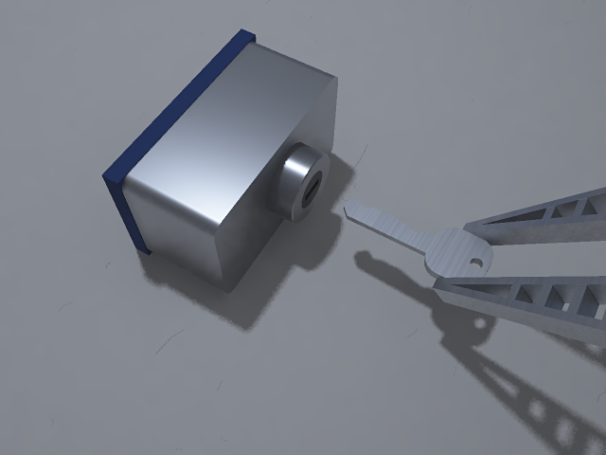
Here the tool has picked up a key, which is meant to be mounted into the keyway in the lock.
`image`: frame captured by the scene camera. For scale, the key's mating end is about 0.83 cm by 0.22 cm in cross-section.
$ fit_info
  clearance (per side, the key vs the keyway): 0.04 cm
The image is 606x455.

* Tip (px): [345, 204]
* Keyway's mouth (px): [312, 189]
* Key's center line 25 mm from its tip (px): [412, 236]
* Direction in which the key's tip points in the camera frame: [-0.84, -0.42, 0.34]
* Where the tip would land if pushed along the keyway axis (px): [313, 189]
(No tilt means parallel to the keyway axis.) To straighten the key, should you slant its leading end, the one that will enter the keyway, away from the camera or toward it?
toward
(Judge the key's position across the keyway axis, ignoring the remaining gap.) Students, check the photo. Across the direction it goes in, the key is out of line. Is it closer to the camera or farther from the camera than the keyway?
Farther
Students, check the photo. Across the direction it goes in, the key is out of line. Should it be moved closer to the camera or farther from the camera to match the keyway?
Closer
